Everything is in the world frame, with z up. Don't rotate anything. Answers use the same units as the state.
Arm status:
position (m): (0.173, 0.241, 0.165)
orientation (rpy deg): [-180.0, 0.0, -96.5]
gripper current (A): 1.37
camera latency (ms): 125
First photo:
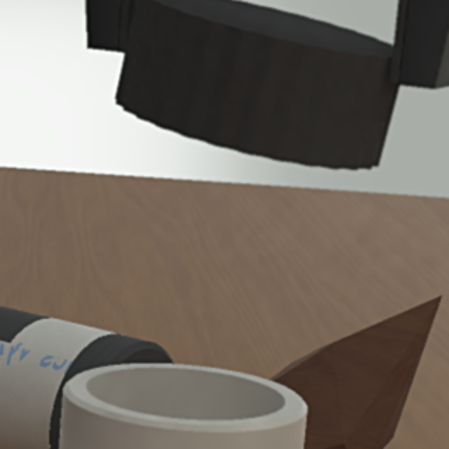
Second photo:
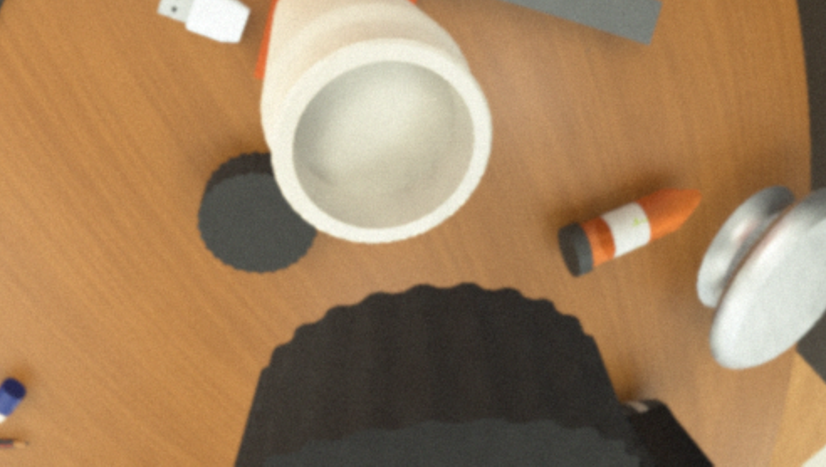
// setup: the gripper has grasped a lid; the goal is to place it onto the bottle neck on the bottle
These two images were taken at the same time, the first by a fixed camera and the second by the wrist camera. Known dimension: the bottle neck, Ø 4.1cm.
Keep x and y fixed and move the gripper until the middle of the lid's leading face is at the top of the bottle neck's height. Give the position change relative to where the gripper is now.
(0.000, 0.000, -0.043)

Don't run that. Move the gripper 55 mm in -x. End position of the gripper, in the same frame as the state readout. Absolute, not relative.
(0.118, 0.241, 0.165)
